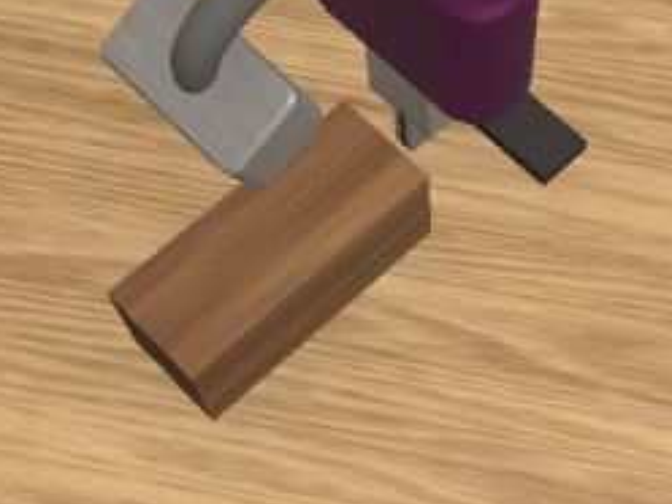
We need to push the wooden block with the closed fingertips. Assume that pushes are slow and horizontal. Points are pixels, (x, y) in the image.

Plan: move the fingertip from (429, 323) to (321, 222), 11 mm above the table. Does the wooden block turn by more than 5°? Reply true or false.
true
